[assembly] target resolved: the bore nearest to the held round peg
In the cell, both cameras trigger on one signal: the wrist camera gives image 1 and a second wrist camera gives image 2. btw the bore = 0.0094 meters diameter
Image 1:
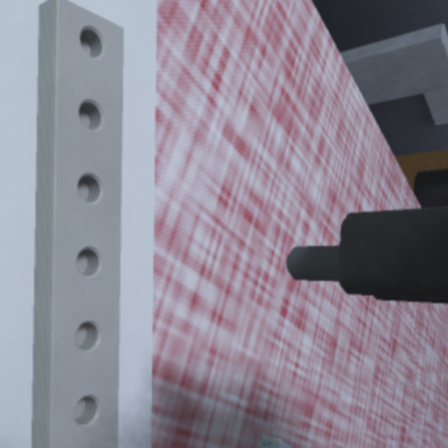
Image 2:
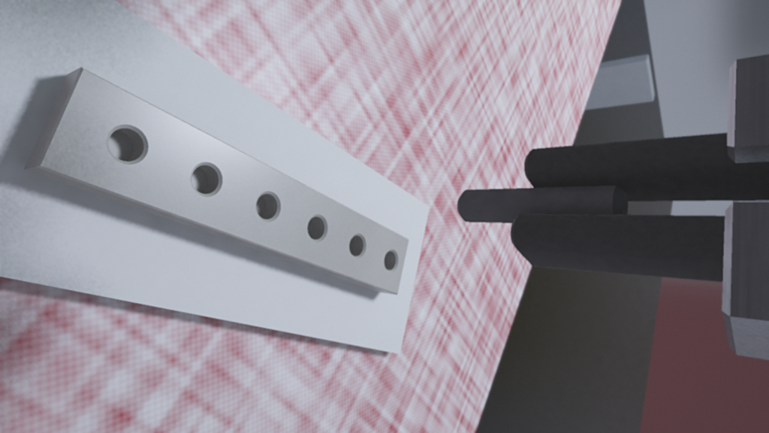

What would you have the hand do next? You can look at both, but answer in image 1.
It's lined up and straight, so slide it straight in.
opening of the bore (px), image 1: [89, 262]
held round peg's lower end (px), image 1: [291, 263]
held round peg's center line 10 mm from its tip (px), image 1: [330, 263]
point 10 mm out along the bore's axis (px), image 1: [108, 262]
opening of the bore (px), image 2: [268, 206]
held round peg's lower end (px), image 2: [462, 205]
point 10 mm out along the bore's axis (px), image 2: [286, 206]
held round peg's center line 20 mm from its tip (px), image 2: [540, 205]
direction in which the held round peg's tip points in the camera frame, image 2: [-0.78, 0.00, 0.63]
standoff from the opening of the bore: 79.2 mm
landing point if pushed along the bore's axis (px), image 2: [268, 206]
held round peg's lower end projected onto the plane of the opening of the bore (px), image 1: [89, 262]
